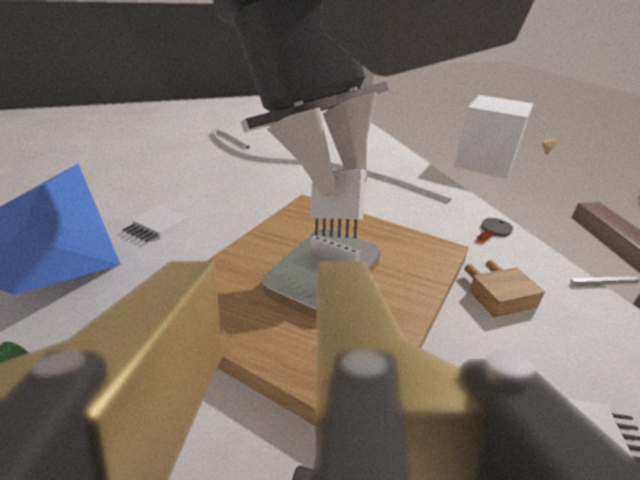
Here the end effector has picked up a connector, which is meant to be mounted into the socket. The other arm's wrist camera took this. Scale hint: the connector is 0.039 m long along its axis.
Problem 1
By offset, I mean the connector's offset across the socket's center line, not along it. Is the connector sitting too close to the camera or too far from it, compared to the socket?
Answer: Too close
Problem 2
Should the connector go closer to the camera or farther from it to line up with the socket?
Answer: Farther
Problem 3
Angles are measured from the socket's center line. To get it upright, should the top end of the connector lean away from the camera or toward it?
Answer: toward
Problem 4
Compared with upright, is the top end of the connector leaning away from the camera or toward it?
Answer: away
